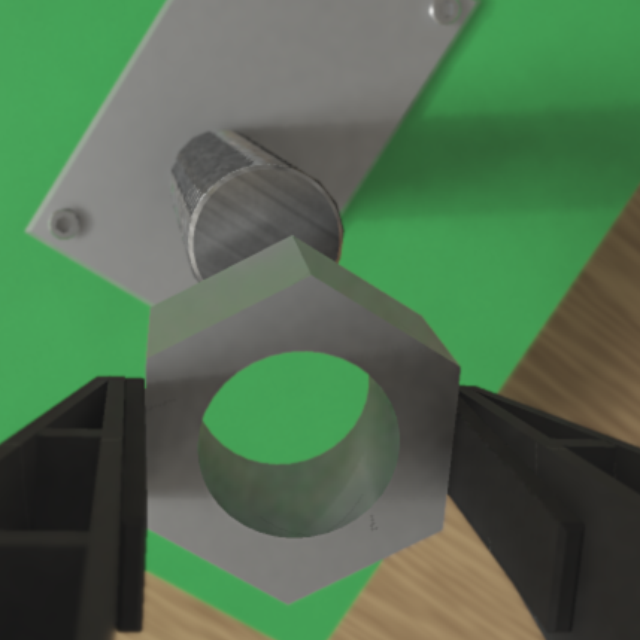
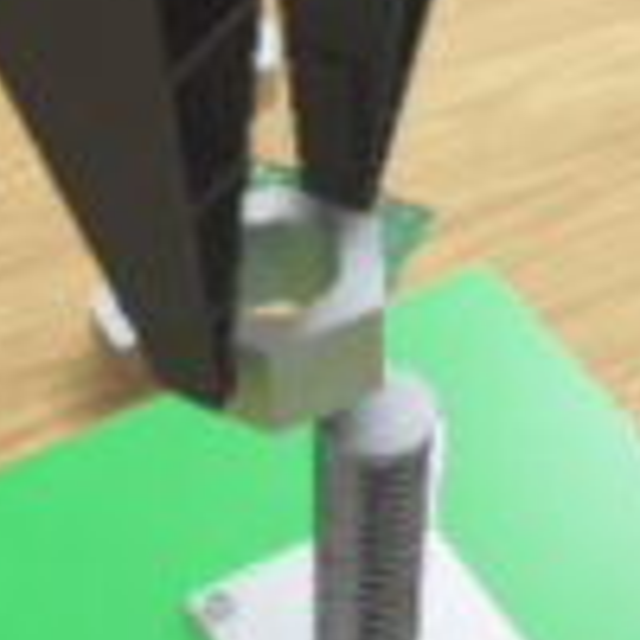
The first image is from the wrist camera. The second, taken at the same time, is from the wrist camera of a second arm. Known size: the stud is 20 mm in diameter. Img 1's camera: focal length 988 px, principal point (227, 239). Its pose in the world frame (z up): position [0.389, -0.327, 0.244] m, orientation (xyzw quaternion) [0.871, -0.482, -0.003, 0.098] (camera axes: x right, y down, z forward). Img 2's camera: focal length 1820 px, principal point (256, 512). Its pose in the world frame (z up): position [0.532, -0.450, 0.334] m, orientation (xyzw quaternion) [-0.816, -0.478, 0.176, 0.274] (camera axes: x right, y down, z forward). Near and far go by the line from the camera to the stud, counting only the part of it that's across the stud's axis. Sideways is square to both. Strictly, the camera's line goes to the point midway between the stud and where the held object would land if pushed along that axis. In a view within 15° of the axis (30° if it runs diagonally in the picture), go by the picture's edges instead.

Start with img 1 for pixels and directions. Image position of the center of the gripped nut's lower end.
(282, 384)
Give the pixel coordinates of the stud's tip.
(266, 242)
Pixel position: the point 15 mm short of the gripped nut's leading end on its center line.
(296, 438)
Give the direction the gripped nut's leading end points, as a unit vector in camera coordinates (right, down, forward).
[-0.05, -0.24, 0.97]
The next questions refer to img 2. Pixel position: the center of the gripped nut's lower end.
(278, 351)
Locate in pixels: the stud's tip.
(376, 408)
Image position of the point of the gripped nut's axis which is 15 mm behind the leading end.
(272, 275)
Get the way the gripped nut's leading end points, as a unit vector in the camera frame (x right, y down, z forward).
[0.07, 0.67, 0.74]
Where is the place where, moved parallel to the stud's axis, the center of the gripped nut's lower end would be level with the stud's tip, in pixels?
(278, 377)
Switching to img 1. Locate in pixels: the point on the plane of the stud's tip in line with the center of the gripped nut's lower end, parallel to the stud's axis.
(275, 369)
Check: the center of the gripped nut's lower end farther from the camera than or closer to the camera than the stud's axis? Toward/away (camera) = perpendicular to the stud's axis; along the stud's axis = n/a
Farther
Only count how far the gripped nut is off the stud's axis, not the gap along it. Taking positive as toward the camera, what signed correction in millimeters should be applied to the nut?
+14.8 mm
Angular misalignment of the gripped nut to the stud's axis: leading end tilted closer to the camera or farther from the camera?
Closer
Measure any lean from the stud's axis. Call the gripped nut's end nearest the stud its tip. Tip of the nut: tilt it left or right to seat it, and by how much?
Left by 4°
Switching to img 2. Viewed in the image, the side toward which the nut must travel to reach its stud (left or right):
Right
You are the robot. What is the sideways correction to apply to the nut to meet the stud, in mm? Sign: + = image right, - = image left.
+15.0 mm
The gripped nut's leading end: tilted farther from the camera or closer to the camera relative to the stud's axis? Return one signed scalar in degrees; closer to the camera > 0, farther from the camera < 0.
4
